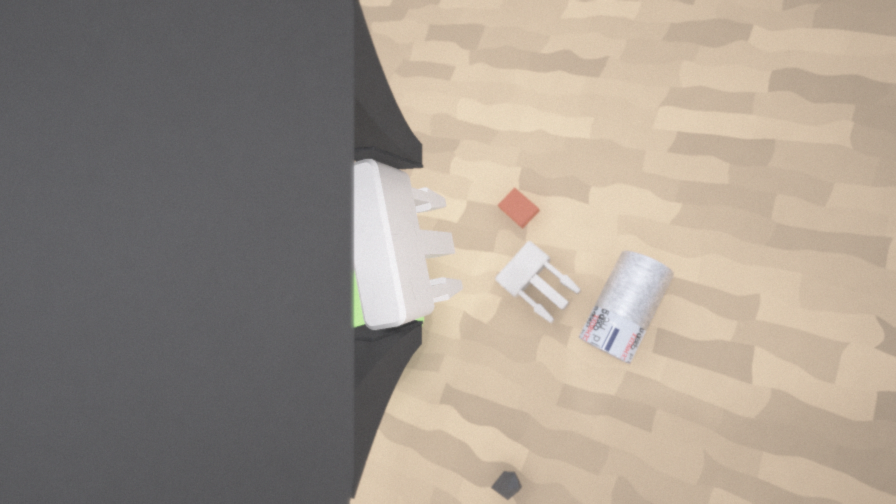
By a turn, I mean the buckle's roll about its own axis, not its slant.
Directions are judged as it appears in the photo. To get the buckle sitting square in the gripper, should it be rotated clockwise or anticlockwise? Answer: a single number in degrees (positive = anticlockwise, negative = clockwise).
-12.1
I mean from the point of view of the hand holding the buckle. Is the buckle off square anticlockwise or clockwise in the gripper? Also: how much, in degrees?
12.1° anticlockwise
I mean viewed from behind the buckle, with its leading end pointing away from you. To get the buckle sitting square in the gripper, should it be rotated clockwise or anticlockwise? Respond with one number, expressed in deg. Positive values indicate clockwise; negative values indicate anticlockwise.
12.1
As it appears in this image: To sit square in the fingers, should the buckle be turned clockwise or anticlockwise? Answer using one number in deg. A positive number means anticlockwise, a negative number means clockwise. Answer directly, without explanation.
-12.1
